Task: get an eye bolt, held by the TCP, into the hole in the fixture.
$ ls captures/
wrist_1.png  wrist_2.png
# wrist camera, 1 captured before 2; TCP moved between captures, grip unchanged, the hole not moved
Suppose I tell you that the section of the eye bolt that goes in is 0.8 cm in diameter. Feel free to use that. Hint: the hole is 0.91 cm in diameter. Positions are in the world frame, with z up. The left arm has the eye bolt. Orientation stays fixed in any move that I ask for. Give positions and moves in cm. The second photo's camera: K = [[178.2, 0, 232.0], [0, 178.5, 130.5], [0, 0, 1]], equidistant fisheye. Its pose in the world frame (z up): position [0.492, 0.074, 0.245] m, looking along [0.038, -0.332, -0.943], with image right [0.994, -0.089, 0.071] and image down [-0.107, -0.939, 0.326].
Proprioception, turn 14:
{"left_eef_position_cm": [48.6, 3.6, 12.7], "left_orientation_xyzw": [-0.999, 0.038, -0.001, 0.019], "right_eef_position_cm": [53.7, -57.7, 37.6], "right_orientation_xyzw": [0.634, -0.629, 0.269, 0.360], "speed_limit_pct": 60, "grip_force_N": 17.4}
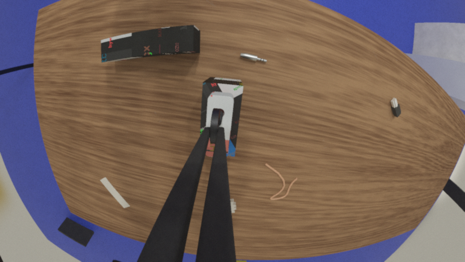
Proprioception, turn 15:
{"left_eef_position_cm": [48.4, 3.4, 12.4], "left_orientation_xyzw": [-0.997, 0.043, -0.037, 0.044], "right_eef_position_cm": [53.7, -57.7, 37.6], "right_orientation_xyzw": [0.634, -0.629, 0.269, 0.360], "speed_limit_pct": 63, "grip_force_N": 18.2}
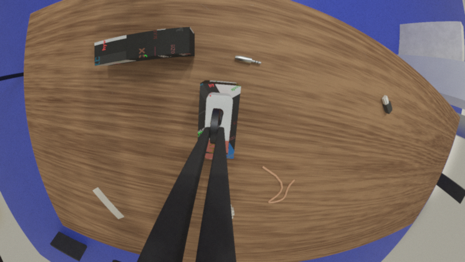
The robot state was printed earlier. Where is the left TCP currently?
[48.4, 3.4, 12.4]

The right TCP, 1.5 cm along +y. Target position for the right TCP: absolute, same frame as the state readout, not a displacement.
[53.7, -56.2, 37.6]
